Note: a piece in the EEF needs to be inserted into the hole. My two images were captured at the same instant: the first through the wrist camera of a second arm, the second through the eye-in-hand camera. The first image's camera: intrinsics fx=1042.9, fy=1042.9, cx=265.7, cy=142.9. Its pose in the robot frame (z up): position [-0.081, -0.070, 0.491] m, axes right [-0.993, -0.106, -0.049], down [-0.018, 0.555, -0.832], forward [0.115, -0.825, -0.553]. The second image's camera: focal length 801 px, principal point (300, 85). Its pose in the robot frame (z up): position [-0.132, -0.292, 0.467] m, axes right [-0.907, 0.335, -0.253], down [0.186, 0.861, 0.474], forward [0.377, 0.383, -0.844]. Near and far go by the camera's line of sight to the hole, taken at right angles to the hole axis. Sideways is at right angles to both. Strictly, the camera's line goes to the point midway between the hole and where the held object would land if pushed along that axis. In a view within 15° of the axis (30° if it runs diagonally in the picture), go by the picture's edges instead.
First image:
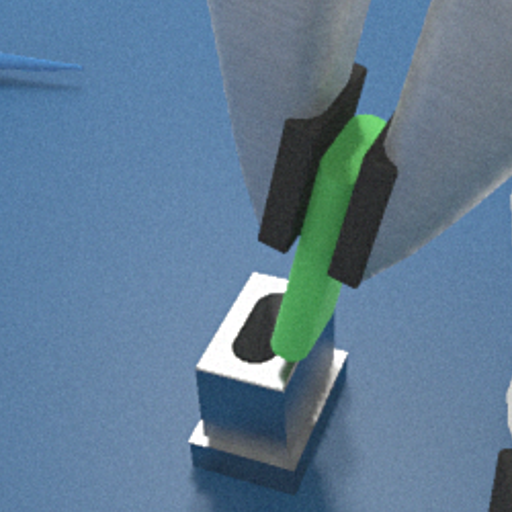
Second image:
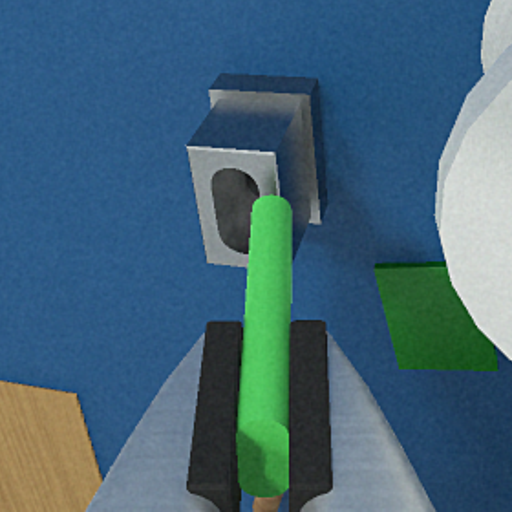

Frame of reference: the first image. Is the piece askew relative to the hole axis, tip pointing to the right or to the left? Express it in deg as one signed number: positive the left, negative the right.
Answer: 12

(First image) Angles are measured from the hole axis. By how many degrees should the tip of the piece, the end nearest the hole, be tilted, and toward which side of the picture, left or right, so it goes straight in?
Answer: 12° to the right

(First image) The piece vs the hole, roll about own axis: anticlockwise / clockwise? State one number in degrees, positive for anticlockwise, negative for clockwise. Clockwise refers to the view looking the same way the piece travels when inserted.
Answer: -5

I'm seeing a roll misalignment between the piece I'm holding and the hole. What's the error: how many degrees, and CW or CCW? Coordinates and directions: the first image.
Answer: 5° CW

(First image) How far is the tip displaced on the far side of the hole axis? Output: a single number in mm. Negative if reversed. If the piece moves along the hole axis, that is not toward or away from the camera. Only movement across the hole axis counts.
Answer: -4

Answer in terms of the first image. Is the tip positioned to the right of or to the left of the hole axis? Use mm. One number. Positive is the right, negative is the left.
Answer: 7

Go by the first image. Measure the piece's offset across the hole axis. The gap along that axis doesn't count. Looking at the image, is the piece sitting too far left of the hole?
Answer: No

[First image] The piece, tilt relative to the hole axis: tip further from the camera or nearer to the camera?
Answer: further

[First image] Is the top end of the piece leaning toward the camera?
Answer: Yes

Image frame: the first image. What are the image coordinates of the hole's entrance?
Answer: (267, 326)

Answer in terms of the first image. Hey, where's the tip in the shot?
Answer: (303, 325)

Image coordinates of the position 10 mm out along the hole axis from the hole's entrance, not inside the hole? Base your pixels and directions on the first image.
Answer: (264, 287)

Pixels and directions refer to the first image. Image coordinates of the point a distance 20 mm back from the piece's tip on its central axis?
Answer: (324, 255)

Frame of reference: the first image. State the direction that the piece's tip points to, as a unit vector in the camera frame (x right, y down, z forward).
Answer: [-0.16, 0.72, 0.67]

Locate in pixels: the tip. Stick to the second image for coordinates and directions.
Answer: (272, 232)

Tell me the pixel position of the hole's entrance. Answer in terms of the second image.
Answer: (238, 212)

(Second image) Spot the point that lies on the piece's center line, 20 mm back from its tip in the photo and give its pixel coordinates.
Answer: (269, 314)

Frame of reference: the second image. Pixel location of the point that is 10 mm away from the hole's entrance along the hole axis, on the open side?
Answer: (220, 245)

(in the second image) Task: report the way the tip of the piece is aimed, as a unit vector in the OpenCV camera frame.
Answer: [0.00, -0.53, 0.85]

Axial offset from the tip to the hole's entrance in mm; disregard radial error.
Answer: 4 mm

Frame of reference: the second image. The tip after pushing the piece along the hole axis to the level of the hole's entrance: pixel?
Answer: (277, 220)

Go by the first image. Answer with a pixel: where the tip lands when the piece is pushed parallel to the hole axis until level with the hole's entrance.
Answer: (303, 339)

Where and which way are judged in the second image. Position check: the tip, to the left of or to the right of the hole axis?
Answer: right

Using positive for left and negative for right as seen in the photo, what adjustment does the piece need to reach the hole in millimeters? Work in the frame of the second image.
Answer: +7 mm
